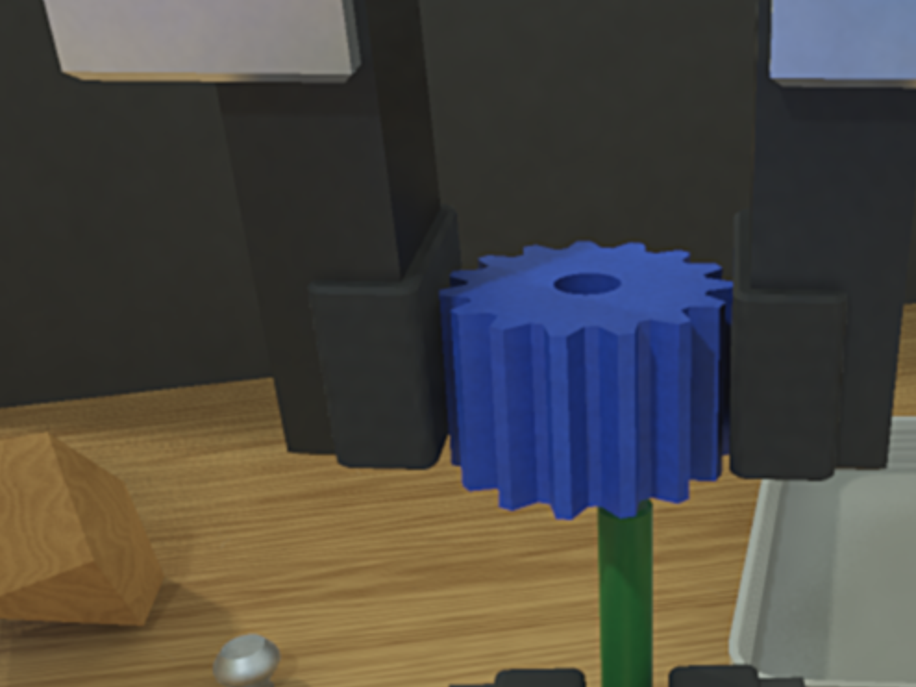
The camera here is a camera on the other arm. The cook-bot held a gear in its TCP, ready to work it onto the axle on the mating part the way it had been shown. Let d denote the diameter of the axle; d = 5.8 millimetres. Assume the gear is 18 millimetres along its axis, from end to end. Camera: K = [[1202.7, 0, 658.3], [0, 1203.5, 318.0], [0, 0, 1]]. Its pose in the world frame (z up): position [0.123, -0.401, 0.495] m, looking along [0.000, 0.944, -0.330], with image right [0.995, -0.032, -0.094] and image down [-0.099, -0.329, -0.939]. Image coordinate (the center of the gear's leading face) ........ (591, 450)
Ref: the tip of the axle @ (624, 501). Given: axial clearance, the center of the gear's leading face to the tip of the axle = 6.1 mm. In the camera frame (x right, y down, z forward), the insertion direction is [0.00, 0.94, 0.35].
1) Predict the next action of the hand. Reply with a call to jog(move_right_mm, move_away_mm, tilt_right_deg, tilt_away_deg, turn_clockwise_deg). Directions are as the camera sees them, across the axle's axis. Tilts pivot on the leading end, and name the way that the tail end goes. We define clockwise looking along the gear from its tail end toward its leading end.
jog(3.3, 0.3, 0, 0, 0)
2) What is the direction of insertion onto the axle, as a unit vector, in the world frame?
[-0.09, 0.02, -1.00]
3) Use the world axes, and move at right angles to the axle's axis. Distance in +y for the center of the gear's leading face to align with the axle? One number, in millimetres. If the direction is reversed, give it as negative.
0.4
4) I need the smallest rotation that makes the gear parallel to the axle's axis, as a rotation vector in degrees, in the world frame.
[0, 0, 0]
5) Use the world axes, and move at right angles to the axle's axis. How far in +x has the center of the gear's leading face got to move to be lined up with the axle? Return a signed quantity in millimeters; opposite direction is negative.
3.3
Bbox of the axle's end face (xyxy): [601, 490, 648, 513]
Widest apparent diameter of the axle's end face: 47 px
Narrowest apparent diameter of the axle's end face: 23 px
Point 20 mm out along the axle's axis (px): (622, 319)
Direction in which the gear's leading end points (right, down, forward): [0.00, 0.94, 0.35]
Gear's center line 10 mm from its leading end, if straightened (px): (589, 358)
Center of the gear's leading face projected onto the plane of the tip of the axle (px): (592, 504)
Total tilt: 0°
